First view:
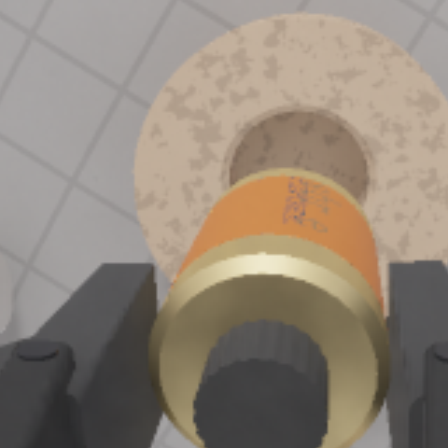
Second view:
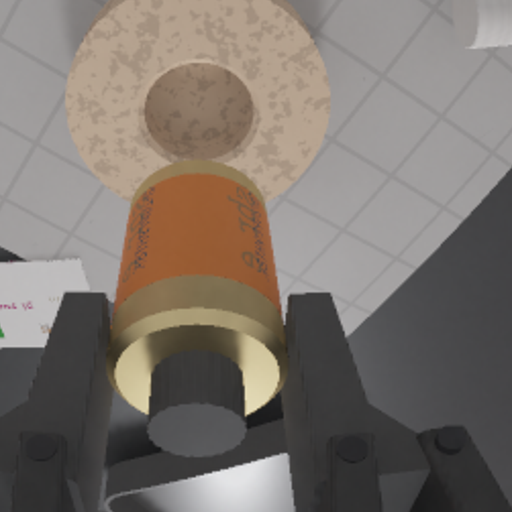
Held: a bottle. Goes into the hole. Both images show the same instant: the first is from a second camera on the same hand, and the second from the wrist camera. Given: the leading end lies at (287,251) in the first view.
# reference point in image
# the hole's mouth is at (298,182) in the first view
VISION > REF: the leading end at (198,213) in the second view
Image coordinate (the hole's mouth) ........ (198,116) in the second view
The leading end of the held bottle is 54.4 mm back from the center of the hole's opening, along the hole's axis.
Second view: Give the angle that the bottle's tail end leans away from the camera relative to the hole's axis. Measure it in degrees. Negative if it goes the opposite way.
0
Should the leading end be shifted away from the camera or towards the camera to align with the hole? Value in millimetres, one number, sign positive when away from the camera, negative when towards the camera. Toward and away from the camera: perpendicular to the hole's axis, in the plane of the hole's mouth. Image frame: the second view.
0.0
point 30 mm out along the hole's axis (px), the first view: (292,215)
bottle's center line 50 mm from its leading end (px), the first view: (269,364)
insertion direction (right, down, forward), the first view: [0.00, -0.20, 0.98]
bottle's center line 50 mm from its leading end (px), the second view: (197,365)
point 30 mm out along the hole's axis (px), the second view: (198,163)
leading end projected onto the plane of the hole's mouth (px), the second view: (198,116)
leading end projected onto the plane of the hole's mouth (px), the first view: (299,182)
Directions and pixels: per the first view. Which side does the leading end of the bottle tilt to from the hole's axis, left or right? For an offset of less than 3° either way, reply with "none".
none
